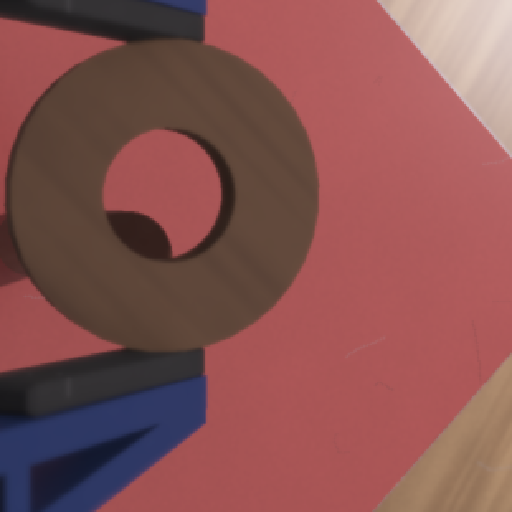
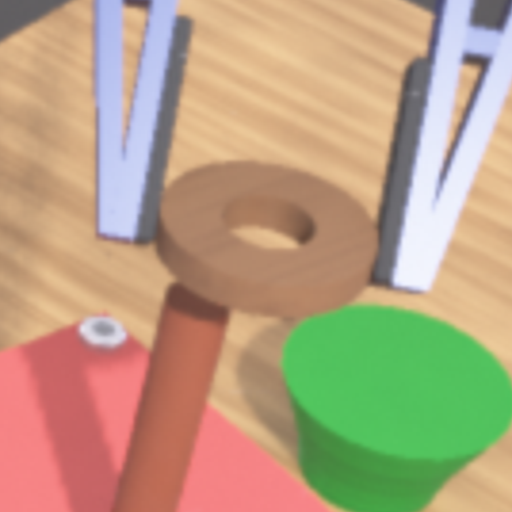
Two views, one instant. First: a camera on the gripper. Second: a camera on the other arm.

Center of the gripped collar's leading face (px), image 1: (158, 194)
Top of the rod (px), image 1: (127, 257)
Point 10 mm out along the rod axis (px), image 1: (155, 262)
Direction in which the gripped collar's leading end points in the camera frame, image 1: [-0.32, -0.02, 0.95]
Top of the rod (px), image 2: (199, 299)
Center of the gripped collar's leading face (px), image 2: (261, 254)
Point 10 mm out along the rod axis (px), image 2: (216, 233)
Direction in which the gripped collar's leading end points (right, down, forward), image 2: [-0.09, 0.74, 0.66]
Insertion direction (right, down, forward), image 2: [-0.10, 0.71, 0.70]
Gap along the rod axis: 9 mm
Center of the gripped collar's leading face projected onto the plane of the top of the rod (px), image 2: (245, 310)
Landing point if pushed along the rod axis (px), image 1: (134, 194)
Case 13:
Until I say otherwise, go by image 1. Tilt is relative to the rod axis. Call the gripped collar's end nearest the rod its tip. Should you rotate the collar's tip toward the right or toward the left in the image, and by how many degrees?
Toward the left, 3°
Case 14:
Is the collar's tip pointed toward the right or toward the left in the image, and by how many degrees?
Toward the right, 3°
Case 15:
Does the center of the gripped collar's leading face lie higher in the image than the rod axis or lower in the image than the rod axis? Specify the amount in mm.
Higher, 6 mm
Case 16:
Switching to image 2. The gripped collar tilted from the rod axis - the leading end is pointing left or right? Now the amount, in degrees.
Right, 1 degree
